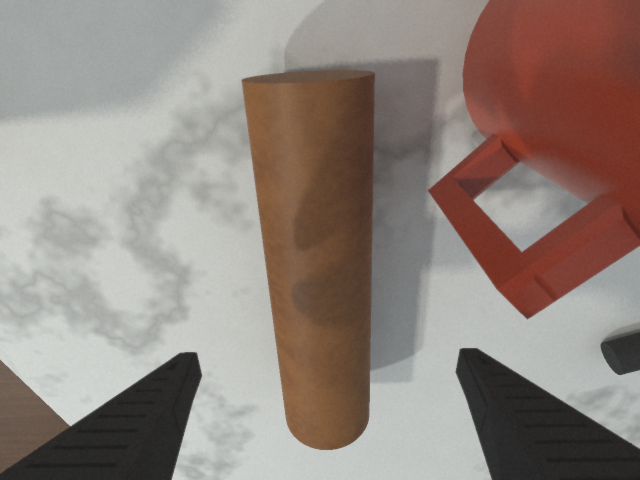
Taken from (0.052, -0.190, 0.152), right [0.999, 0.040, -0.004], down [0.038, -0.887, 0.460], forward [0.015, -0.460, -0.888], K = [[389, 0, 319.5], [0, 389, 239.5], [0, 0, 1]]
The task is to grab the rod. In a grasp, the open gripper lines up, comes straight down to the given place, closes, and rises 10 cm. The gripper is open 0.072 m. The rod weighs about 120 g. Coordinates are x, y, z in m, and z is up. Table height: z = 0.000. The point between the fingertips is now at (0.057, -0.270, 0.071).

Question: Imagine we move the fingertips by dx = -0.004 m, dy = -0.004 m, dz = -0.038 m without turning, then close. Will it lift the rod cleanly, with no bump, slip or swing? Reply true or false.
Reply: false

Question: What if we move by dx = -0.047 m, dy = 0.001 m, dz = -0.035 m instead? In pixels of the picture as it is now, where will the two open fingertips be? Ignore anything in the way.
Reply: (93, 285) and (295, 282)

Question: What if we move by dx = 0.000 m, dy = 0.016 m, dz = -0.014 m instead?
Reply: (207, 288) and (453, 284)

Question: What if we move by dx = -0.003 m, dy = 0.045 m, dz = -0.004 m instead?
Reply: (173, 211) and (478, 205)

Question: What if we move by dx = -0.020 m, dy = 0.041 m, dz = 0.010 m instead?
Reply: (71, 251) and (415, 245)
